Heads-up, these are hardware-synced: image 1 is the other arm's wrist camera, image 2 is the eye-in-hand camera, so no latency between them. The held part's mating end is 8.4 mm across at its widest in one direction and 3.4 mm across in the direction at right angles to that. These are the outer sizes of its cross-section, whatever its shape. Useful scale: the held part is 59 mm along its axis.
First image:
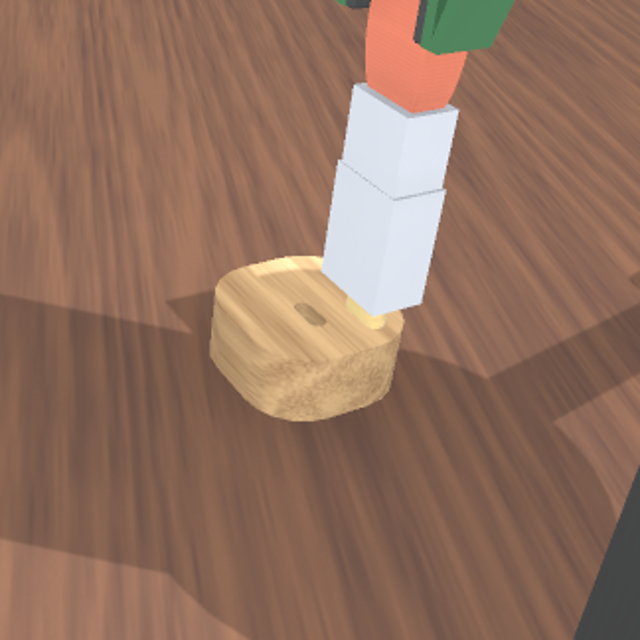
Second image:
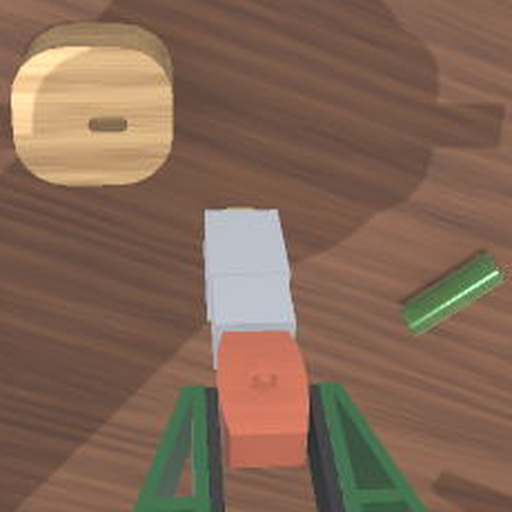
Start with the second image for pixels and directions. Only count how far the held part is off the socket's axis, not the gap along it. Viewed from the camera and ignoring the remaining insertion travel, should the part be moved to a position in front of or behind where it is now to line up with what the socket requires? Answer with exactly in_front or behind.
in_front
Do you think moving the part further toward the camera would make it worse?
No
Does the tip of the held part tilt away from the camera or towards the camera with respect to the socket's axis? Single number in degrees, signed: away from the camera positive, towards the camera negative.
0
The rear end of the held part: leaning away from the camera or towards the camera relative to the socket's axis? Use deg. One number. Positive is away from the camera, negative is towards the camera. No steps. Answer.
0
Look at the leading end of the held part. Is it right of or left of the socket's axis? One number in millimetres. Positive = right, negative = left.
27.9
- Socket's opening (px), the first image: (310, 314)
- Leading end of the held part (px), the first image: (364, 315)
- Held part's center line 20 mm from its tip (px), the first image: (384, 207)
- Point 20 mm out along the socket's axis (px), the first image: (323, 226)
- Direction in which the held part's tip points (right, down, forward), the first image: [-0.06, 0.83, 0.56]
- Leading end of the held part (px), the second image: (238, 215)
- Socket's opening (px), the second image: (107, 124)
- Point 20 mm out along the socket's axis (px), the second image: (99, 170)
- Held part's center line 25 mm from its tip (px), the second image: (248, 294)
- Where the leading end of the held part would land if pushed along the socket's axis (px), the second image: (232, 166)
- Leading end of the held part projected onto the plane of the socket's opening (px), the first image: (347, 410)
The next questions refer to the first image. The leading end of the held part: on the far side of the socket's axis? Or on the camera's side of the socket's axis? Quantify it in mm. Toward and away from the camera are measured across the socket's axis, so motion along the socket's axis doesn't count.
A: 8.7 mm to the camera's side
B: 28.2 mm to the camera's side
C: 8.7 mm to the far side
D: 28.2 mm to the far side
B
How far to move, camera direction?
28.2 mm away from the camera.
